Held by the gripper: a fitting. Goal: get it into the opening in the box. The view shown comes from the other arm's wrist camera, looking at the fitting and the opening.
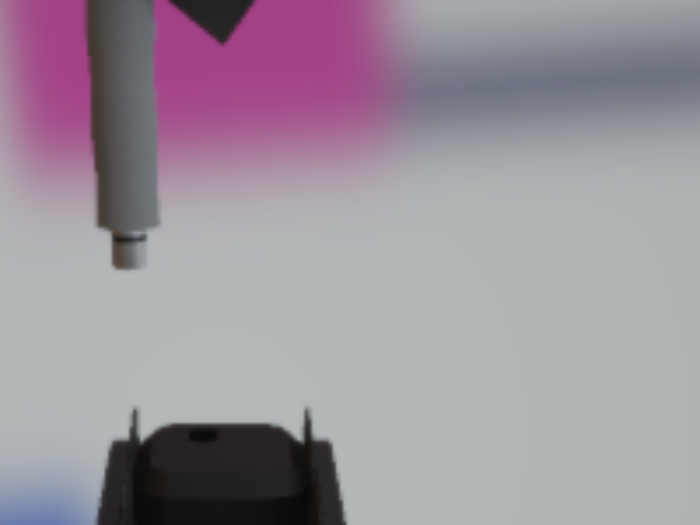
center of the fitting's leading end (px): (130, 266)
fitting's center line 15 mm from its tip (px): (124, 137)
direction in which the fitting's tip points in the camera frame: [0.00, 0.91, 0.42]
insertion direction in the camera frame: [0.00, 0.91, 0.42]
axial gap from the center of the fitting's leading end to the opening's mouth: 25 mm
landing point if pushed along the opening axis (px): (137, 452)
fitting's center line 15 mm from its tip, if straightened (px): (124, 137)

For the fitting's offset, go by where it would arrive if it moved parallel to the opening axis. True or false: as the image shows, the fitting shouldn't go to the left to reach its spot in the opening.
True

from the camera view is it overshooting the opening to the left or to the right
to the left

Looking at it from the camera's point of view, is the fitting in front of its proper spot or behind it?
front

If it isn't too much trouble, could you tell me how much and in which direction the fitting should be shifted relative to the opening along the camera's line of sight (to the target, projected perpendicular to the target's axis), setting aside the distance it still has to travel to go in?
5 mm away from the camera
